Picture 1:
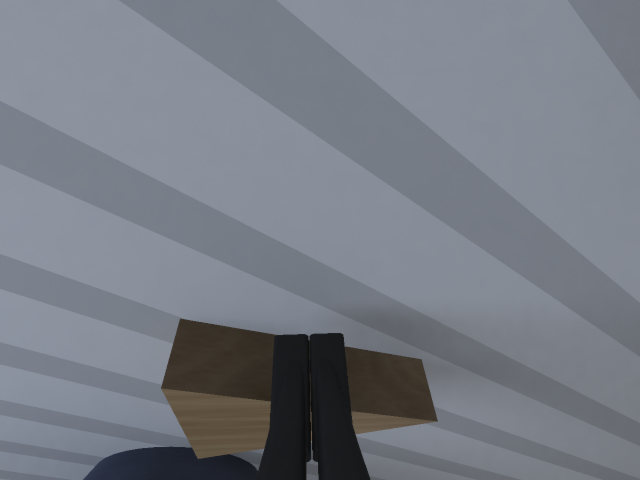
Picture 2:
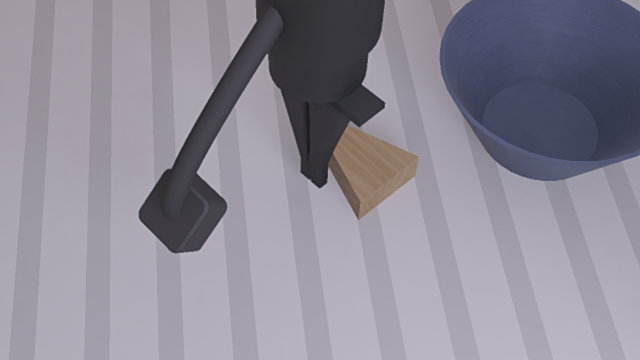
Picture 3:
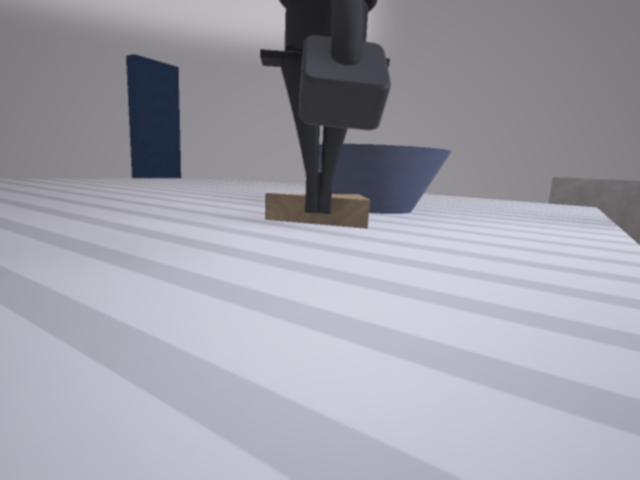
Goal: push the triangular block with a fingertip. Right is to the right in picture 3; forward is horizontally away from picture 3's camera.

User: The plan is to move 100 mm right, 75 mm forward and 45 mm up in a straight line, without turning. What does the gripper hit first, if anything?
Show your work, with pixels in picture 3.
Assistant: Path of the gripper's tip: [317, 212] to [423, 161]
Height above the table: 12 mm to 57 mm
After 13 mm, a finger hits the triangular block at [341, 198].
Answer: The triangular block
